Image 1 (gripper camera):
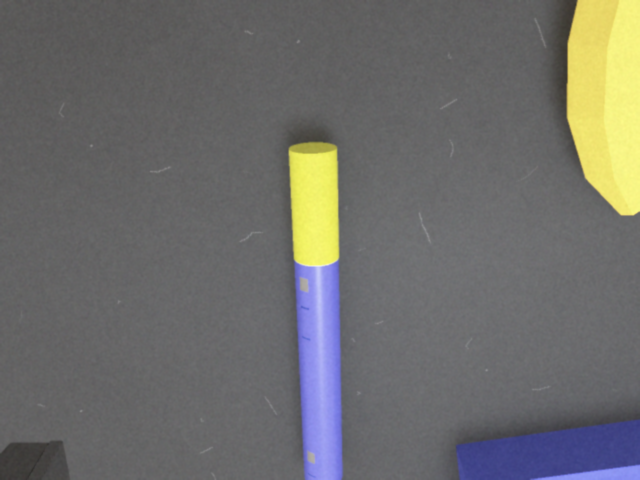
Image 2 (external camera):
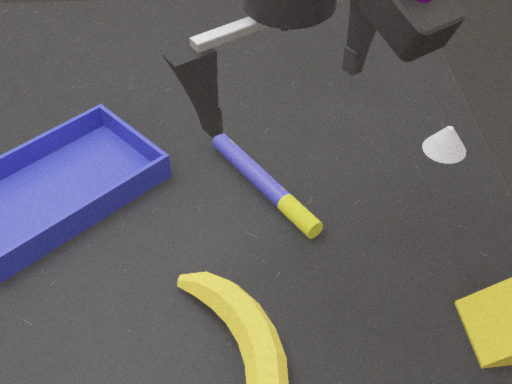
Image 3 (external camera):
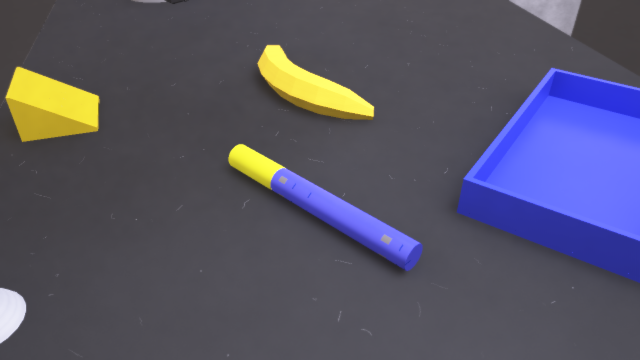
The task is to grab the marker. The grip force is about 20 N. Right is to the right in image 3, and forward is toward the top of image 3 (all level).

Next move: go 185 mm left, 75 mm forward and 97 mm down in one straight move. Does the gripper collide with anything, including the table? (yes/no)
no
